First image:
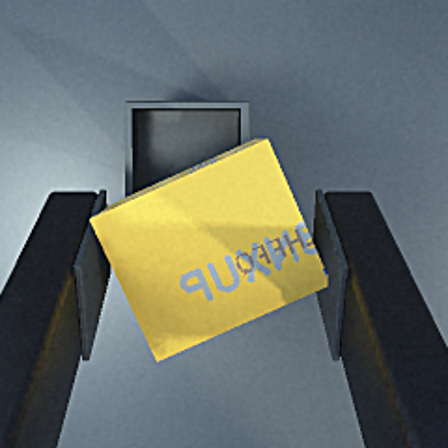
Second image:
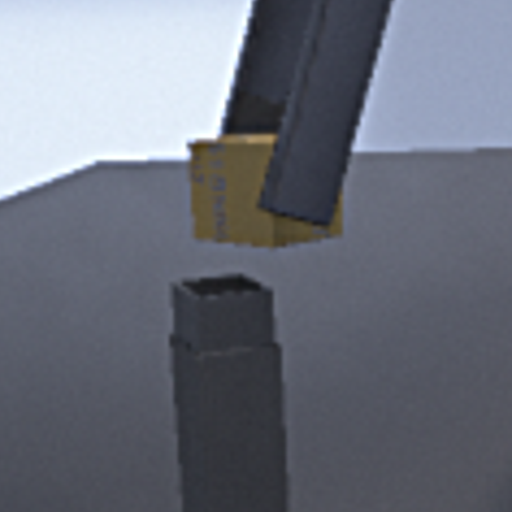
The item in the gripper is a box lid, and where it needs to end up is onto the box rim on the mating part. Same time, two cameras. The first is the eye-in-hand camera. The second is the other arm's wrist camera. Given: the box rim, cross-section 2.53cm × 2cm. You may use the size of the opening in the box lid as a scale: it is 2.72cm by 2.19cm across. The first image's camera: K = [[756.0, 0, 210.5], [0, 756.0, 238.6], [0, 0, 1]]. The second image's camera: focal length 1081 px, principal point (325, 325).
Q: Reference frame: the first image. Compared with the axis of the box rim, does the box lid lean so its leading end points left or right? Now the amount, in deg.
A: 1° left
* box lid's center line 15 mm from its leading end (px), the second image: (265, 180)

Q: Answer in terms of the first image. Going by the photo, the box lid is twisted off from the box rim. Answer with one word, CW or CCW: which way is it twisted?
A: CCW

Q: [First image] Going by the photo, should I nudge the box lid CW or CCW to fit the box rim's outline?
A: Nudge it 24° CW.
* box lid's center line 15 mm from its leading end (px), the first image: (210, 242)
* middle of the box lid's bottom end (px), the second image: (268, 237)
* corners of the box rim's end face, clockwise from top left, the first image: (123, 102), (248, 102), (247, 200), (125, 200)
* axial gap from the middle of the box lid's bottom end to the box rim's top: 10 mm
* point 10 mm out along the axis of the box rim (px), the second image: (218, 246)
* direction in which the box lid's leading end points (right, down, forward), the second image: [0.04, 0.97, 0.23]

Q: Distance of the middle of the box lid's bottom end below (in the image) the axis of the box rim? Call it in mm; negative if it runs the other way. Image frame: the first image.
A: 15

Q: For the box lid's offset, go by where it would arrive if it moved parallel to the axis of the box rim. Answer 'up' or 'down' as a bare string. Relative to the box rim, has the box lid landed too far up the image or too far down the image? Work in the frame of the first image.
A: down
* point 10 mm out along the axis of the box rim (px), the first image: (184, 152)
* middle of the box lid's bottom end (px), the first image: (209, 232)
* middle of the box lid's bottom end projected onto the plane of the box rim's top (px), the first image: (209, 226)

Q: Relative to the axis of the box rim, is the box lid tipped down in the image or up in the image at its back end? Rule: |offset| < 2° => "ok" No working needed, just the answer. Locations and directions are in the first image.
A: ok
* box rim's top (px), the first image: (186, 152)

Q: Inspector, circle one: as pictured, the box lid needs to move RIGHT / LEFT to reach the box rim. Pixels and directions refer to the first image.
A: Left

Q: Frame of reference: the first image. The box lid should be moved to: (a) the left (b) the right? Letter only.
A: a
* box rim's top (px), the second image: (220, 285)
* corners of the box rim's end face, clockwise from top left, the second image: (170, 280), (241, 272), (273, 289), (196, 298)

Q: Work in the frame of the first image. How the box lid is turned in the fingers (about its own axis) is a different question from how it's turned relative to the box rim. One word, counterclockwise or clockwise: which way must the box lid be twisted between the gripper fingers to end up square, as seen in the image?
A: clockwise
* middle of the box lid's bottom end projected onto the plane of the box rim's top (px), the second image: (270, 275)
